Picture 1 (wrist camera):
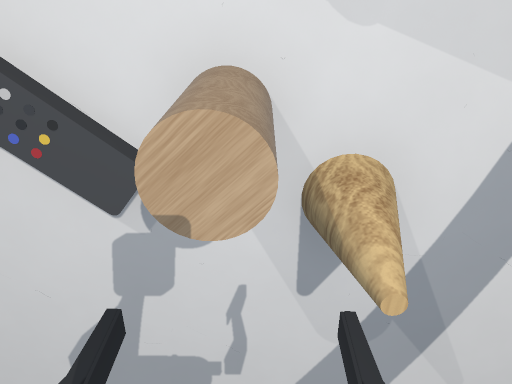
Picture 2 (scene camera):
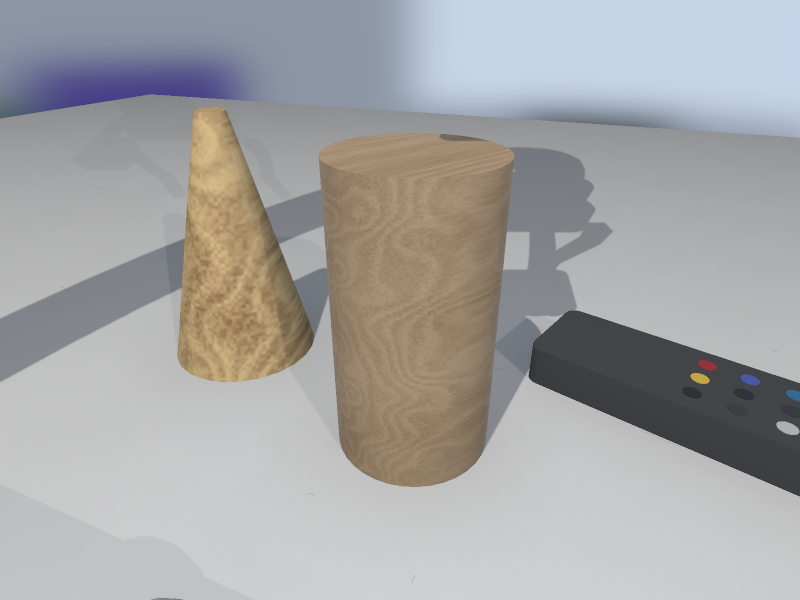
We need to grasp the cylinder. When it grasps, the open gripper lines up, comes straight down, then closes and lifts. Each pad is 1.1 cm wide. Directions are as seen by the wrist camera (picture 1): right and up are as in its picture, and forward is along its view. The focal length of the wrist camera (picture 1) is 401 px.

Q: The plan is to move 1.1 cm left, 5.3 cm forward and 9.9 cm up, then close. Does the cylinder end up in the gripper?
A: No.

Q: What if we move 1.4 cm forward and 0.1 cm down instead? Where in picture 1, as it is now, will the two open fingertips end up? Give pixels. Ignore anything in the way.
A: (135, 311) and (331, 313)

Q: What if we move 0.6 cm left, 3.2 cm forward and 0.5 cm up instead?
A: (136, 285) and (309, 287)

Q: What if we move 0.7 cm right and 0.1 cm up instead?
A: (142, 319) and (357, 322)
